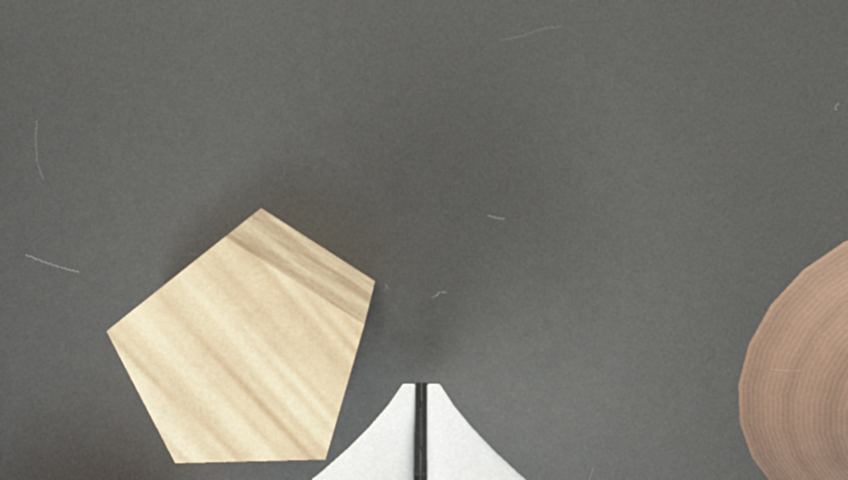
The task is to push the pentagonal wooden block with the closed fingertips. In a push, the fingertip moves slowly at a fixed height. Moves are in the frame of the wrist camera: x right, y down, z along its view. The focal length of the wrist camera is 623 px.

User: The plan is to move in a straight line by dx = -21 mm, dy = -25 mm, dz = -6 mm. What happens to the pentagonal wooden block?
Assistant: It slides, and turns counterclockwise by about 30° (seen from above).
